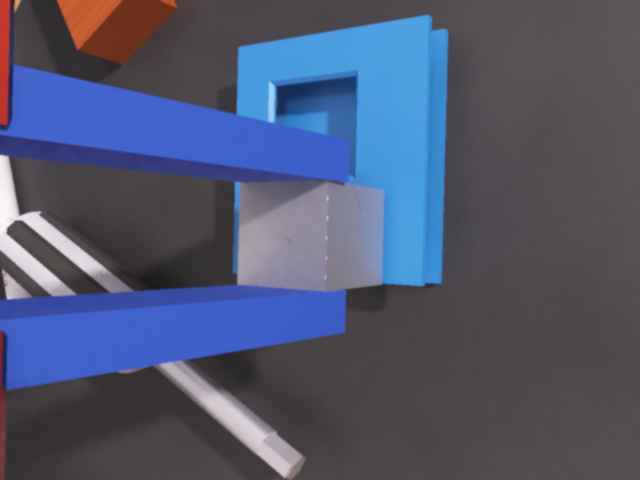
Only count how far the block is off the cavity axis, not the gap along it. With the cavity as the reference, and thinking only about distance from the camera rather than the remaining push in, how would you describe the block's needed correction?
Further from the camera

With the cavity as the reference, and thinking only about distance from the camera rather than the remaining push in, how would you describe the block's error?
Closer to the camera than the target

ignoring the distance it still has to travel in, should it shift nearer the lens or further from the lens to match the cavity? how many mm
further from the lens, 14.8 mm

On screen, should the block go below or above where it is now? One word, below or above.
above

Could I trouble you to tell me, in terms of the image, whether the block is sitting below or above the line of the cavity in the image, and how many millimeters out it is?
Below, 23.6 mm
